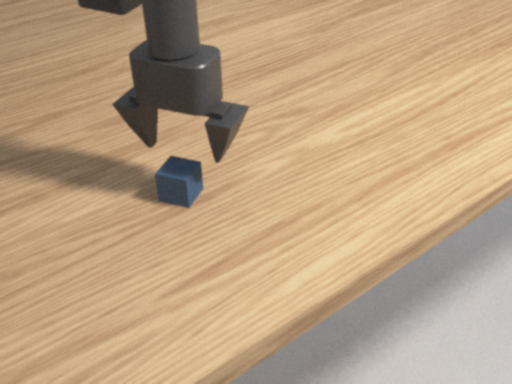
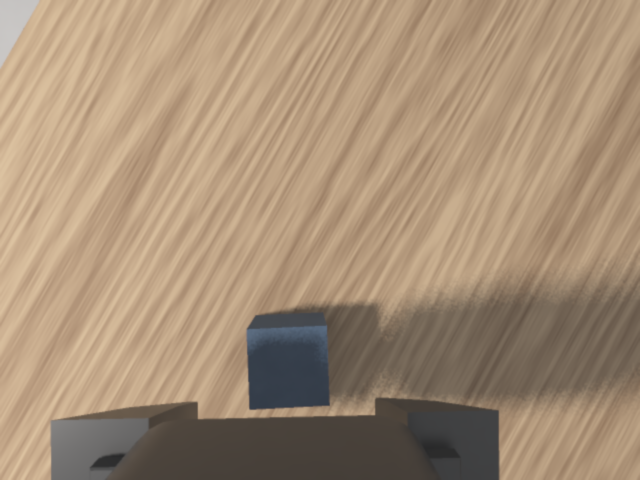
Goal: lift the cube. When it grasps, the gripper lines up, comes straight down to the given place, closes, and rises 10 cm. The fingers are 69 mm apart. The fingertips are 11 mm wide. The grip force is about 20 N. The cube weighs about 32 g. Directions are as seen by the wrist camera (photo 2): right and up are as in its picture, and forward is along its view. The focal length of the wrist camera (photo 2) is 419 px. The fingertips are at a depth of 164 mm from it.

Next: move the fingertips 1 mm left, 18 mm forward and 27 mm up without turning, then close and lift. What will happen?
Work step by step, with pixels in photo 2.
Open fingertips: [208, 335] and [368, 333]
Their height above the table: 22 mm
Way in: clear.
The fingers overlap it by 11 mm from their tips.
Width at the pads: 32 mm
Once gripped, the pads press on it head-on.
Weight: about 32 g
Center of mass: [289, 356], 13 mm horizontally from the middle of where it's gripped
The pads can hold that.
Answer: It's held firmly, and lifts cleanly.

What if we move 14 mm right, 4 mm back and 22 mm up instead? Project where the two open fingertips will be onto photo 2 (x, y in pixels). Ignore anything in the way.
[233, 362] and [413, 359]
